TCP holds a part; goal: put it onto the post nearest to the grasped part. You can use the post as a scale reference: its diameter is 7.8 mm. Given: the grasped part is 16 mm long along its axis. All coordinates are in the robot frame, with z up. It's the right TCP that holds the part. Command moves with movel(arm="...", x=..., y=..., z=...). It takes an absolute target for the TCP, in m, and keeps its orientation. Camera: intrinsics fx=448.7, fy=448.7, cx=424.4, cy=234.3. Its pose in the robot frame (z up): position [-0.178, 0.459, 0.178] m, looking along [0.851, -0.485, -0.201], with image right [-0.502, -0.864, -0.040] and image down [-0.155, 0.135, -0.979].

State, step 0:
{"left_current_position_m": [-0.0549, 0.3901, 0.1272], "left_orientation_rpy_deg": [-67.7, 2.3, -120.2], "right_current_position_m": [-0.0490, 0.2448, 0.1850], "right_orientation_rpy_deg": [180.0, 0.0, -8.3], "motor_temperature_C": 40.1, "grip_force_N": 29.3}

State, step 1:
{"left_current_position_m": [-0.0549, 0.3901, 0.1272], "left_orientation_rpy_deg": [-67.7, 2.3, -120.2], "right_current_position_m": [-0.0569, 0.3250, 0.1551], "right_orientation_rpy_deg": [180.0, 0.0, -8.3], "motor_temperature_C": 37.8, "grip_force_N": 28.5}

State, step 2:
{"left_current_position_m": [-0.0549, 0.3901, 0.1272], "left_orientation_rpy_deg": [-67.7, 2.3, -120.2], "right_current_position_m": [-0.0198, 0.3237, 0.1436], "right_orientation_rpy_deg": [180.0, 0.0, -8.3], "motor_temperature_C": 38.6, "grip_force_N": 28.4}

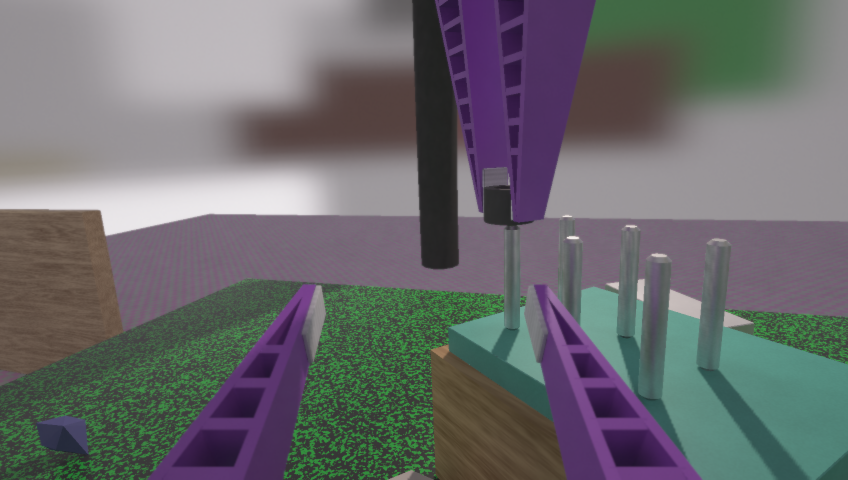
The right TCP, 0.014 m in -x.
movel(arm="right", x=-0.0338, y=0.3237, z=0.1436)
